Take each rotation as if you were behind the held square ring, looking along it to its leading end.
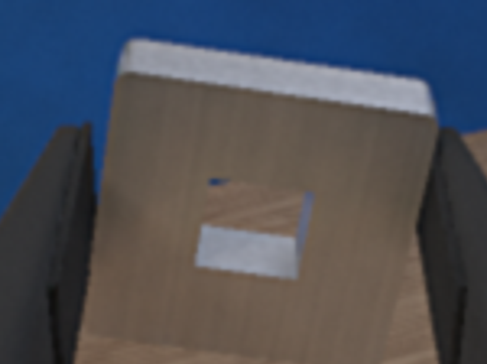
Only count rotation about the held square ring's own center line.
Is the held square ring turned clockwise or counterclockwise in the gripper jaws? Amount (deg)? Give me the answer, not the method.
8.8° clockwise
